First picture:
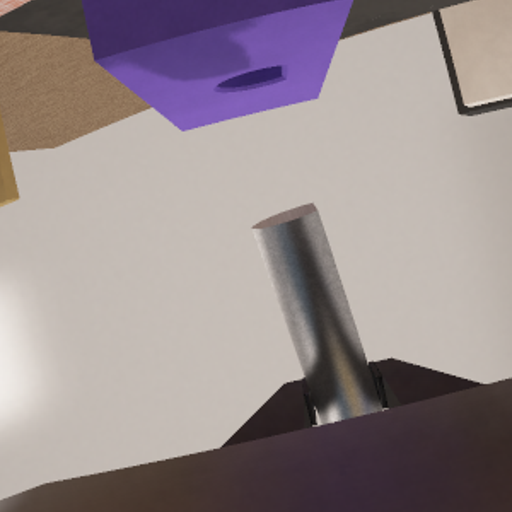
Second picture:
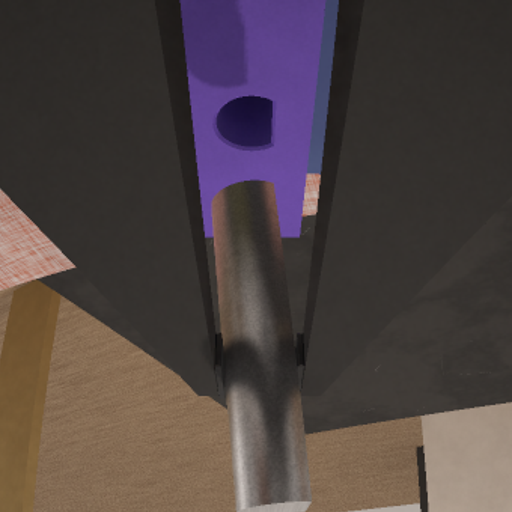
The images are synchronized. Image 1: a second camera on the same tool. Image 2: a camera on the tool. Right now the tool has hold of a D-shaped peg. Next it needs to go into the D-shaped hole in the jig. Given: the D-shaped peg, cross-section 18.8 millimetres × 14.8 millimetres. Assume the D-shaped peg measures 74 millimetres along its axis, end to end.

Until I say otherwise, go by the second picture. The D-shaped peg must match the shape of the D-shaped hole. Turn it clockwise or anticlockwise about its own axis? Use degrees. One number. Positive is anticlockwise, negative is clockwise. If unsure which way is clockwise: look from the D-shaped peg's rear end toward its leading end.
-1
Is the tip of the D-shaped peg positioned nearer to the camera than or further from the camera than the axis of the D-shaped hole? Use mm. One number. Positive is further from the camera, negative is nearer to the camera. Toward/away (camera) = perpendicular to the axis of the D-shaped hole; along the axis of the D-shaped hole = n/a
0.1
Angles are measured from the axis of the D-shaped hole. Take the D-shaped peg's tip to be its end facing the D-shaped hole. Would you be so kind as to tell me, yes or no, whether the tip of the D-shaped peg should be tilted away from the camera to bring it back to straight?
Yes
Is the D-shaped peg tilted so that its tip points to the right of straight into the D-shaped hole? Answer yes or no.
no
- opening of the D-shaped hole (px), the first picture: (259, 79)
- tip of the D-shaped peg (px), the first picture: (292, 214)
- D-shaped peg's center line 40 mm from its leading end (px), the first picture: (346, 375)
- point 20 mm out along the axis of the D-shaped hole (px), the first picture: (280, 165)
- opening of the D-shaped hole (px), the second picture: (251, 124)
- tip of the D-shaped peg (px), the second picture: (250, 203)
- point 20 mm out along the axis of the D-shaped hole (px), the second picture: (250, 172)
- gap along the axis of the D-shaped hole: 31.0 mm
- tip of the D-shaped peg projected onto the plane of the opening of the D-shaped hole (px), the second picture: (251, 124)
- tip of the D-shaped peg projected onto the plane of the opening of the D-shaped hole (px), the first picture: (259, 79)
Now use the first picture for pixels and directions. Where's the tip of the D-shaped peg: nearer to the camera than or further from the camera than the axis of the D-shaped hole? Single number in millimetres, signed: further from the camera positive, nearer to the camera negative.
0.1
